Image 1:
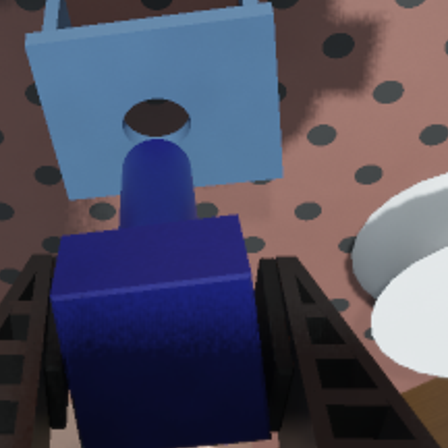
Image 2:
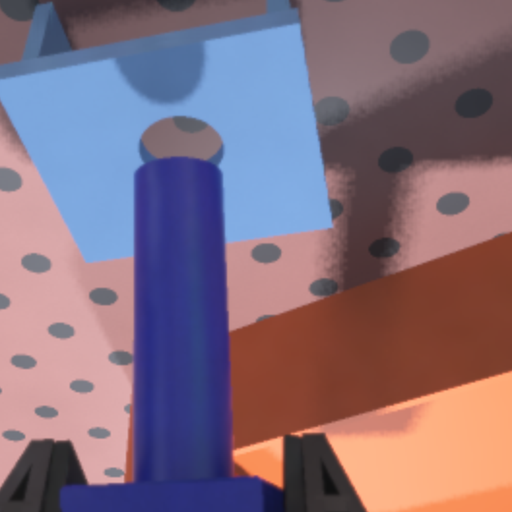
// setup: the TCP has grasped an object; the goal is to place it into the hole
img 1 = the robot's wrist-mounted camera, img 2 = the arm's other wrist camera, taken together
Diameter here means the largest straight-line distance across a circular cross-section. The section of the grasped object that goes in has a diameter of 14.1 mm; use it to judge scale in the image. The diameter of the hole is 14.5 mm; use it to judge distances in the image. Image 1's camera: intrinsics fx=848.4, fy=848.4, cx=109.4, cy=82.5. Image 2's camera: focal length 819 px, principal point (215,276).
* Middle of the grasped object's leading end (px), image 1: (156,170)
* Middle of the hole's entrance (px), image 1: (156,124)
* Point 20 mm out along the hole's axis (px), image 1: (159,194)
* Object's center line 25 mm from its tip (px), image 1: (158,228)
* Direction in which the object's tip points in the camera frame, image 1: [0.04, -0.31, 0.95]
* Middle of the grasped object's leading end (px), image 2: (178,177)
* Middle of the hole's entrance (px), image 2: (181,149)
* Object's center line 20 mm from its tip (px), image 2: (180,297)
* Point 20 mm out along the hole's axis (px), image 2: (177,236)
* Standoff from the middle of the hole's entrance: 10.4 mm
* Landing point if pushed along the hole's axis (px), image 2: (180,134)
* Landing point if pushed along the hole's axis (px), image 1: (155,136)

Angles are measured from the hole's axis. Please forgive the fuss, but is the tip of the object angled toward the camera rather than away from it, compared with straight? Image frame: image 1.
No

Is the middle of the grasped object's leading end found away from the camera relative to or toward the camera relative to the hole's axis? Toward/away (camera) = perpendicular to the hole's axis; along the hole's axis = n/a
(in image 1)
Away

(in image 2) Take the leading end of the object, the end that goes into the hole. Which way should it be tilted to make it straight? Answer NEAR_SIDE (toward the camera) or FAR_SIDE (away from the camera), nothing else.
FAR_SIDE
